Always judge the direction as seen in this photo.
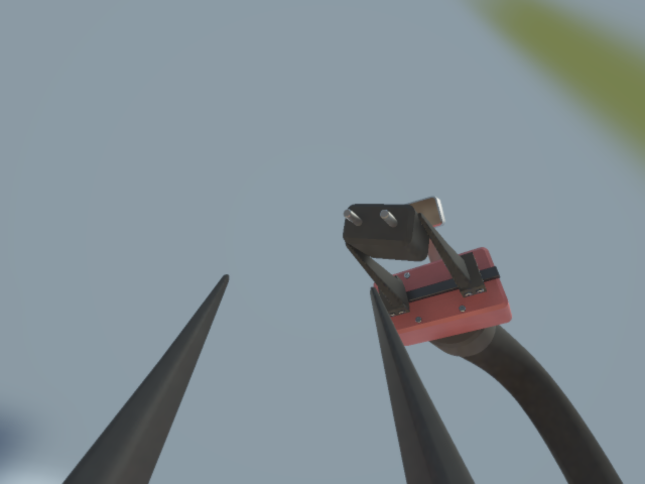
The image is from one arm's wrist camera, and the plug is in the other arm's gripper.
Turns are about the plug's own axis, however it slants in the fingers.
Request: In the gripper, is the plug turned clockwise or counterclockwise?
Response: Clockwise
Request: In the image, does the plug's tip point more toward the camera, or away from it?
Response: Toward
